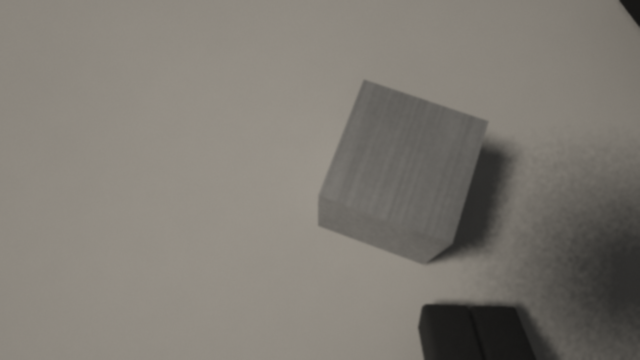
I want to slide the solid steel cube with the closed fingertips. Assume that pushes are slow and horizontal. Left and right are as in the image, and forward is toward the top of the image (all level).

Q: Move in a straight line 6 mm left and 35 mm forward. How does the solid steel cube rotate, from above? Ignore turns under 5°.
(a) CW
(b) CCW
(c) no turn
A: b

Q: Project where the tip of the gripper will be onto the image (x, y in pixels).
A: (426, 160)

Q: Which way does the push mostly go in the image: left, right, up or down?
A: up

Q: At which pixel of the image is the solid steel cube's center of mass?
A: (395, 178)

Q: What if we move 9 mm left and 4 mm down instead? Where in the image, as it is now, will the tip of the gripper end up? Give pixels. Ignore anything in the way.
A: (419, 318)

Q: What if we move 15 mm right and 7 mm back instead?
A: (544, 353)
